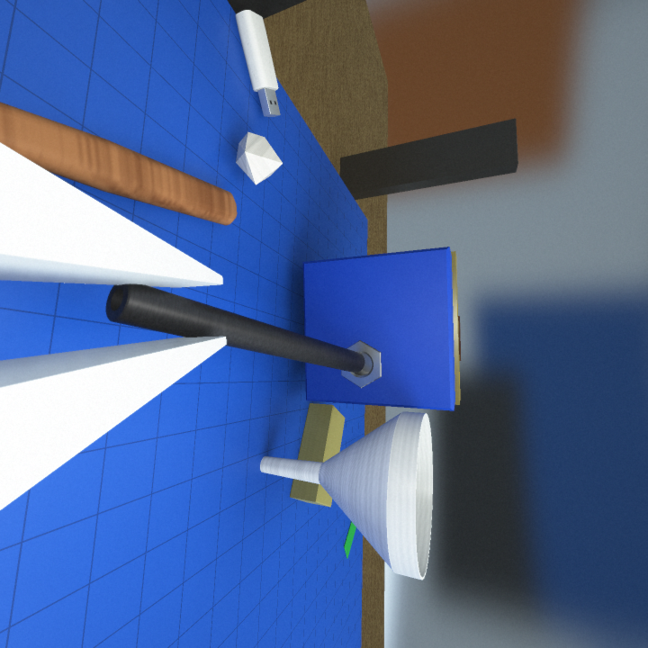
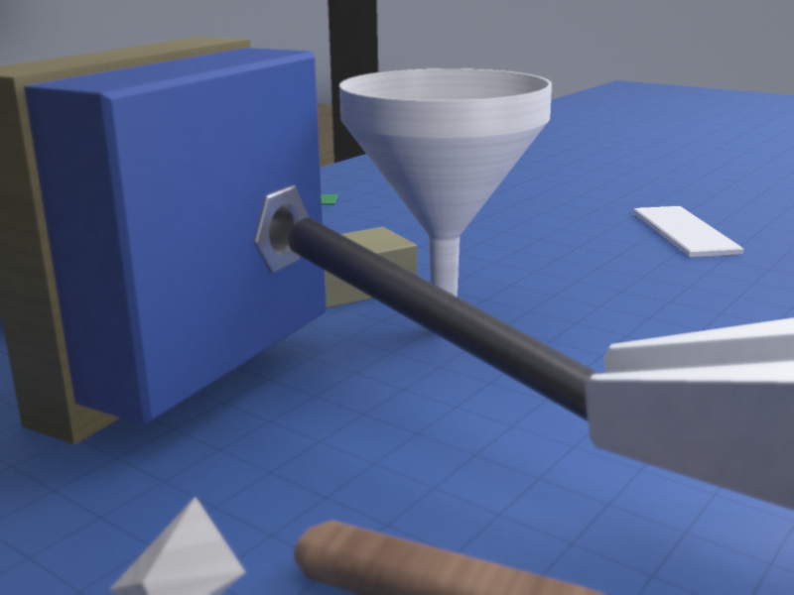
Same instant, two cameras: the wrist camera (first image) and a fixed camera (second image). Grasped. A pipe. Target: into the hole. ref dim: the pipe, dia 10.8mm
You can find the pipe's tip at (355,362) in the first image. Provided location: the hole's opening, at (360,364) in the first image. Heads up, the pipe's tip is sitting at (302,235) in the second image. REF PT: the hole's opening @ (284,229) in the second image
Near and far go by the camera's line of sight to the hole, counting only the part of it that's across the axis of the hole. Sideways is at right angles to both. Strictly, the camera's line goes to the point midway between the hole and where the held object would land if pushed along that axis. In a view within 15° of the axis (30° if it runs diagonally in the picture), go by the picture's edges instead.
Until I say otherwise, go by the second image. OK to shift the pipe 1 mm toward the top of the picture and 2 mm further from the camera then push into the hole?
Not yet. Swing the pipe's tail end 15.0° toward the top of the picture and 8.2° further from the camera, pivoting on its tip. Then make that move, and push it straight in.
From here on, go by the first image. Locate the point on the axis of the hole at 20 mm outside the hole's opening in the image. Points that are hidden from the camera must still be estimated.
(348,368)
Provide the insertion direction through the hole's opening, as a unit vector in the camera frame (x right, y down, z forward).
[0.38, 0.00, 0.92]
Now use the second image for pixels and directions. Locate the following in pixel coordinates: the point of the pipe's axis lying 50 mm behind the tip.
(437,310)
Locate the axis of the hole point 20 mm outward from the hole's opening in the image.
(344,239)
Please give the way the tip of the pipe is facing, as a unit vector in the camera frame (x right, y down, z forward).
[-0.73, -0.41, 0.55]
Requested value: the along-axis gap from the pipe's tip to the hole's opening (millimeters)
8 mm
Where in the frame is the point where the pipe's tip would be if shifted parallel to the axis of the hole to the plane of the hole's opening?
(280,231)
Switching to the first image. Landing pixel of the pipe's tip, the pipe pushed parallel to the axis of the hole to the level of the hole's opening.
(359,360)
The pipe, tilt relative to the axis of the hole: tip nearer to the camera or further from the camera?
nearer
